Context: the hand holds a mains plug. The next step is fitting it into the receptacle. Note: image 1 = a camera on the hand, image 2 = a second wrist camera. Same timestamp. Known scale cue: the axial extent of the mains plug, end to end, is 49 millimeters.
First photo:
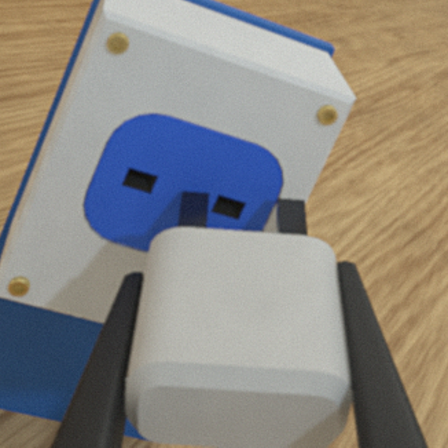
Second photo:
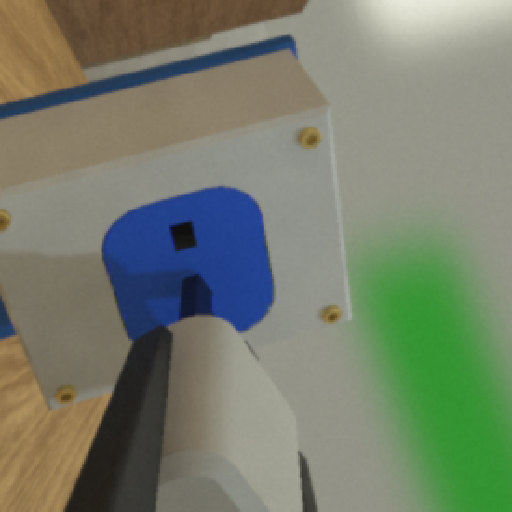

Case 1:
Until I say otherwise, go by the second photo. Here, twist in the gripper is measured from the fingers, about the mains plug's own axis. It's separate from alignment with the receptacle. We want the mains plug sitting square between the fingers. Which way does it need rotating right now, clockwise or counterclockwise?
It needs rotating counterclockwise, by 10°.
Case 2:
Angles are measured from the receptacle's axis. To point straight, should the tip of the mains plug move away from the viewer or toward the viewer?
toward
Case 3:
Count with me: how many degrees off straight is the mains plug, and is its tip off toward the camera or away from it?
4 degrees, away from the camera.
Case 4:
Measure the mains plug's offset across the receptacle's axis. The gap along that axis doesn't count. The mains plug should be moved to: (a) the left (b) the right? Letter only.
a
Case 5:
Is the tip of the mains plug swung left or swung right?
It's swung right.
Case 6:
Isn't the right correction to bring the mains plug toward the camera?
Yes
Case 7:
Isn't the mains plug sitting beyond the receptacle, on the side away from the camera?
Yes
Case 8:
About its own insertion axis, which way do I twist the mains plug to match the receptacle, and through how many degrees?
Clockwise, through 19 degrees.
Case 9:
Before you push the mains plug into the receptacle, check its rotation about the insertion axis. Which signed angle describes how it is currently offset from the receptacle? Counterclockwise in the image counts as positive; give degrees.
+19°
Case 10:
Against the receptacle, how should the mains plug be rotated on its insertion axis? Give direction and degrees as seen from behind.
Clockwise 19°
